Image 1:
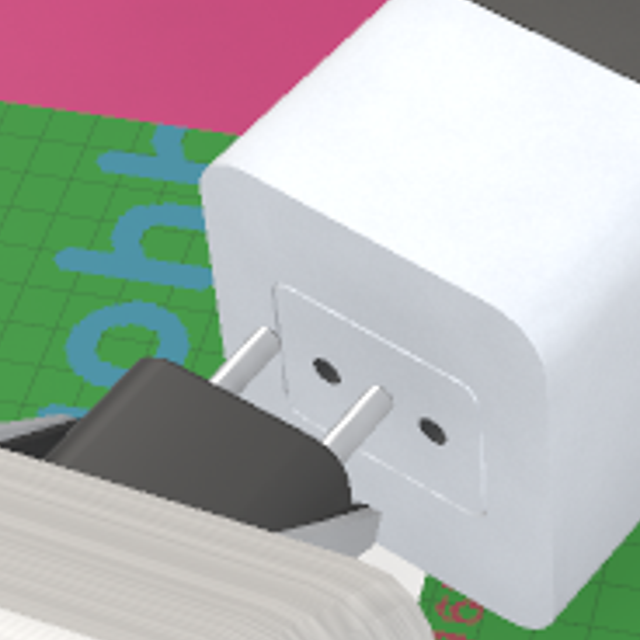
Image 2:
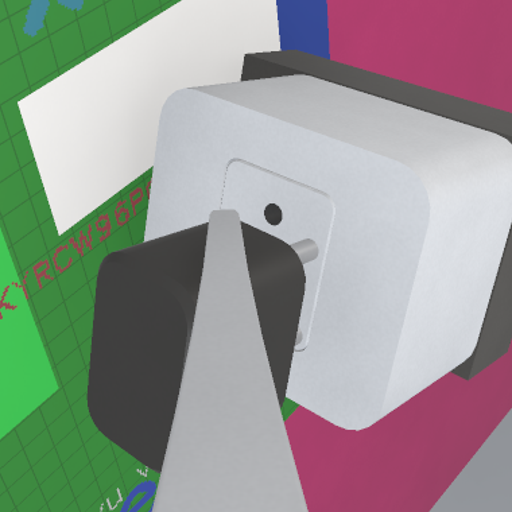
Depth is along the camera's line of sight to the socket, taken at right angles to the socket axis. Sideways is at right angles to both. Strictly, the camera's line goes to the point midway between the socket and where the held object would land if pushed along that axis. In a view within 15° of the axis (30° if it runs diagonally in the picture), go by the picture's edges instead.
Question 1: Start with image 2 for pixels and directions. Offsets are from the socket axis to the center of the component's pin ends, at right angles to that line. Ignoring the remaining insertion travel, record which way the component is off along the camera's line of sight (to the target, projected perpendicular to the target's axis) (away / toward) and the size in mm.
Toward, 13.1 mm

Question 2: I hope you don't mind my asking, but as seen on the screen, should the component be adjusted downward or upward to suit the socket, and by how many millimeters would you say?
Upward, 9.9 mm

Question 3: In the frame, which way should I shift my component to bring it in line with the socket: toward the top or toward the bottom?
top

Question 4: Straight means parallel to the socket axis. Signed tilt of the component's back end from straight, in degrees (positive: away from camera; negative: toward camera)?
+2°

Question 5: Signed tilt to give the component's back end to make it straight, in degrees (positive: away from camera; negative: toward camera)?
-2°

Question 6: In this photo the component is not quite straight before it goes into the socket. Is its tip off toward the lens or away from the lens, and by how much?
Toward the lens, 2°
